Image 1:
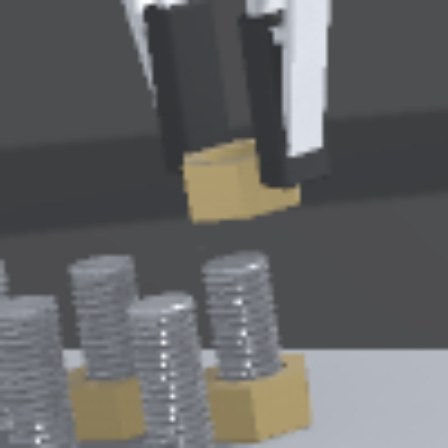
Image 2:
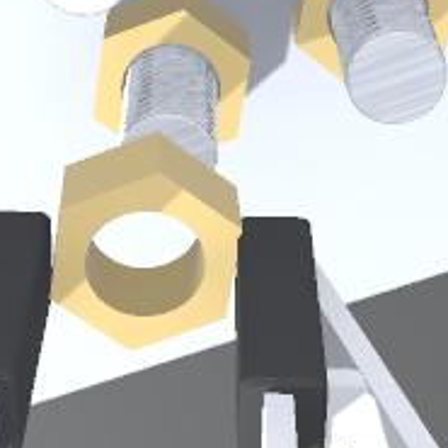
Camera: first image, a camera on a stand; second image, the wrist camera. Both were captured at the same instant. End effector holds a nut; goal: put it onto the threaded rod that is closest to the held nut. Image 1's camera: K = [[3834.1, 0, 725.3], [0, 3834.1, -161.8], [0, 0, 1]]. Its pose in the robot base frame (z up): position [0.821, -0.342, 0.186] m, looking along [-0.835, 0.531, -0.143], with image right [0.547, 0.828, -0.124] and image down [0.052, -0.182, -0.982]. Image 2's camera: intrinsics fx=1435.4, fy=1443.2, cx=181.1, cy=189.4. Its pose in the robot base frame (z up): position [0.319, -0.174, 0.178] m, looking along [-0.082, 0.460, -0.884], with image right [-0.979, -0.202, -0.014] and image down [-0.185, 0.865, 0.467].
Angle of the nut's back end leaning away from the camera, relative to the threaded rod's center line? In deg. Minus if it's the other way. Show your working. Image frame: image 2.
Leading end at (144, 218)
10 mm back along its center line: (145, 273)
If it were straight, that would be at (140, 273)
The difference has a component of 0.4 px nearer to the camera
At about 9.8 px/mm, that's 0.4 / 9.8 = 0.0 mm
Its back end leans asin(0.0 / 10) = 0° that way
So: 0
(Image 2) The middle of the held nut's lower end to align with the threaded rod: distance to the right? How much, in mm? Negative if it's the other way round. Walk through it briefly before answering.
Leading end at (144, 218), threaded rod at (167, 159)
Gap along the axis ≈ 7.9 mm
Pushed straight on, it lands at (147, 179)
Its miss has a component of 18.8 px to the left
Scale that way ≈ 10.15 px/mm
Offset = 18.8 / 10.15 = 1.9 mm
So: +1.9
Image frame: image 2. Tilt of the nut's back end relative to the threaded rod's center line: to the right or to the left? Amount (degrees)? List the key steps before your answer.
Leading end at (144, 218)
10 mm back along its center line: (145, 273)
If it were straight, that would be at (140, 273)
The difference has a component of 5.3 px to the right
At about 11.38 px/mm, that's 5.3 / 11.38 = 0.5 mm
Its back end leans asin(0.5 / 10) = 3° that way, so its leading end points to the left
So: Right, 3°
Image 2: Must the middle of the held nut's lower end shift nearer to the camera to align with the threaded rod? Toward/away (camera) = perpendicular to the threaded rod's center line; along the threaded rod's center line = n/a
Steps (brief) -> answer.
Image 2: leading end at (144, 218), threaded rod at (167, 159)
Image 1: leading end at (247, 207), threaded rod at (234, 261)
Let g be the gap along the axis, d the offset away from image 2's camera, and s the offset to the right in image 2
s ≈ -1.8 mm
In image 2 it looks 5.6 mm out along the axis: 0.45 g + 0.89 d + 0.01 s = 5.6
In image 1 it looks 7.6 mm out along the axis: 0.97 g + 0.12 d + 0.2 s = 7.6
Solving: g = 7.9 mm, d = 2.3 mm
So: Yes
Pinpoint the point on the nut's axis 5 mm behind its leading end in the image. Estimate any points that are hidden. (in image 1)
(241, 174)
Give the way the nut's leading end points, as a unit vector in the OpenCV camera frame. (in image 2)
[-0.03, -0.47, 0.88]
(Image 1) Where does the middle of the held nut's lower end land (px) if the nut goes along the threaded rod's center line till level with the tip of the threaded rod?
(254, 258)
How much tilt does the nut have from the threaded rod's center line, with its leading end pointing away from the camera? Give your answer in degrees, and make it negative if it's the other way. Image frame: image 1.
-2
